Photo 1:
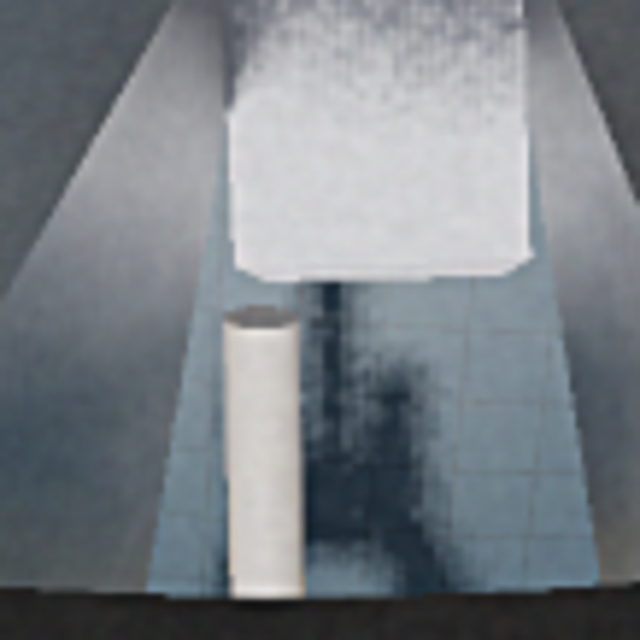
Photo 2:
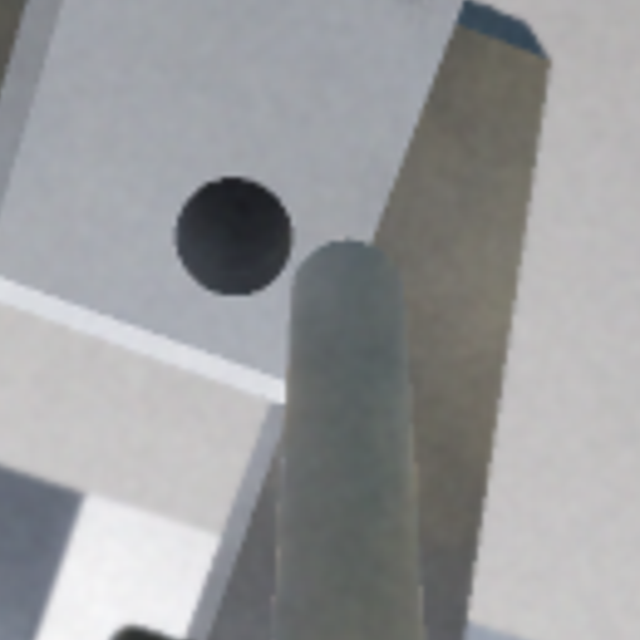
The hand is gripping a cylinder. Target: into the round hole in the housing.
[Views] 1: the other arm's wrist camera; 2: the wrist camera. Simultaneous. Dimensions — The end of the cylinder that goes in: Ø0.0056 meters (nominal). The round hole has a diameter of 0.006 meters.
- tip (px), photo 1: [261, 317]
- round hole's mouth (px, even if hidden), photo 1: [338, 251]
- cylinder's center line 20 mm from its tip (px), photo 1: [266, 549]
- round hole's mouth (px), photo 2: [233, 237]
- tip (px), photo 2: [347, 296]
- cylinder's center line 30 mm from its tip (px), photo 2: [348, 559]
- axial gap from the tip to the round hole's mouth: 6 mm
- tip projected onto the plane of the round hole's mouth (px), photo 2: [348, 264]
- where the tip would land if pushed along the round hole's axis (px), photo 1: [257, 249]
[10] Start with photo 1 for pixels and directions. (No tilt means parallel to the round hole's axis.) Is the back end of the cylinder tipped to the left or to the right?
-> left
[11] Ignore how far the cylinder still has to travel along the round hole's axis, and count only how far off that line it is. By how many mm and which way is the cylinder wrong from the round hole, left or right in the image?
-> 6 mm left
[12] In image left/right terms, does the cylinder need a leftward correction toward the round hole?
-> No
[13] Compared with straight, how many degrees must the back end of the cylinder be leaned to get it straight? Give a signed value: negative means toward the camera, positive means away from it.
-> +2.2°
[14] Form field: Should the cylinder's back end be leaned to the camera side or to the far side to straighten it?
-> The back end should be leaned 2.2° to the far side.
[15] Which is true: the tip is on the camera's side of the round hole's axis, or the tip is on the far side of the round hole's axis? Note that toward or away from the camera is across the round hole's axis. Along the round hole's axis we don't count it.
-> far side
